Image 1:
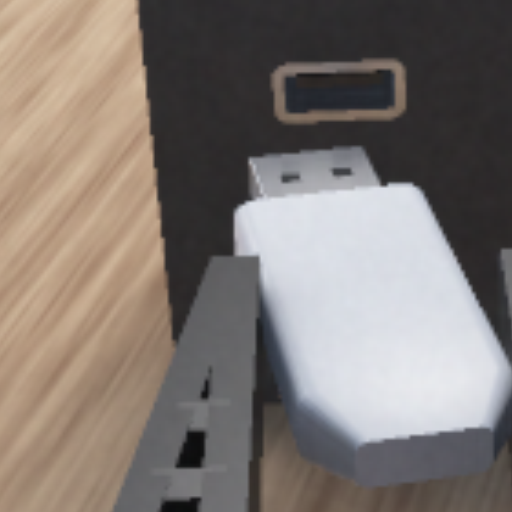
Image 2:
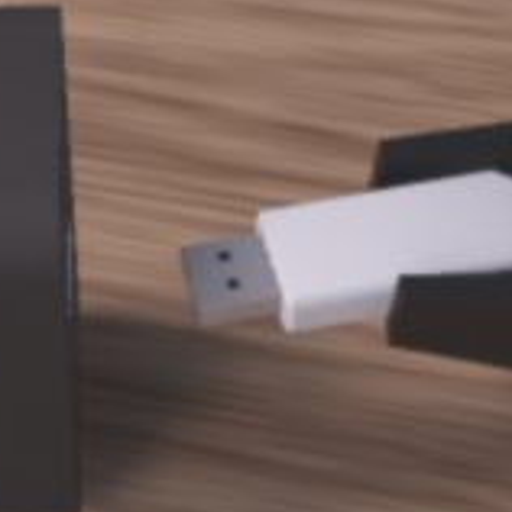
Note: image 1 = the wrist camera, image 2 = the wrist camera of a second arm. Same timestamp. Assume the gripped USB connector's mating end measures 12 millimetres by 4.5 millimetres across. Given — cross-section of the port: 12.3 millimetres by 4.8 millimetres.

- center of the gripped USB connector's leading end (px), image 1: (306, 170)
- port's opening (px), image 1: (339, 91)
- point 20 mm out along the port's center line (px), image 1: (340, 175)
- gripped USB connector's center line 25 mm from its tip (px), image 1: (355, 287)
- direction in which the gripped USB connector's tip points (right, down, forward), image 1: [-0.20, -0.47, 0.86]
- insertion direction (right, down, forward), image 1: [-0.01, -0.49, 0.87]
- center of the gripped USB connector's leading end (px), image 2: (189, 287)
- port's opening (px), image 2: (69, 266)
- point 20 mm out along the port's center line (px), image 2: (210, 263)
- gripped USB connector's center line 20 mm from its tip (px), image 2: (326, 262)
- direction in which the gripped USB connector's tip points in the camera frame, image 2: [-0.98, 0.18, -0.13]
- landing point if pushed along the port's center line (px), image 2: (69, 290)
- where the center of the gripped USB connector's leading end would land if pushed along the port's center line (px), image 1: (307, 100)
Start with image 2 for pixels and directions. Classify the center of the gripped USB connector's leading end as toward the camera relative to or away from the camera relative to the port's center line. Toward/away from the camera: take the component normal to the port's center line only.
toward
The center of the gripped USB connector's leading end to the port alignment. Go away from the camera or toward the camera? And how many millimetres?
away, 2 mm
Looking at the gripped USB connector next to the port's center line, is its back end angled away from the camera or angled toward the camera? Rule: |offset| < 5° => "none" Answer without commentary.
away
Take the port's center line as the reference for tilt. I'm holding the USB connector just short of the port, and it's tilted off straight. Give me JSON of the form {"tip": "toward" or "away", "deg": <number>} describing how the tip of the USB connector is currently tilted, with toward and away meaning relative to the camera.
{"tip": "toward", "deg": 6}
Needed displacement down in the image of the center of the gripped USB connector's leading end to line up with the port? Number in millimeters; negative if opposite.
-3
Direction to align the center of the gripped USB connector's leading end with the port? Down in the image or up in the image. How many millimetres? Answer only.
up, 3 mm
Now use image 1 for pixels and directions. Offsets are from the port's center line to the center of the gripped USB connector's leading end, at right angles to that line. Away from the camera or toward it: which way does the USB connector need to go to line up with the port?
toward
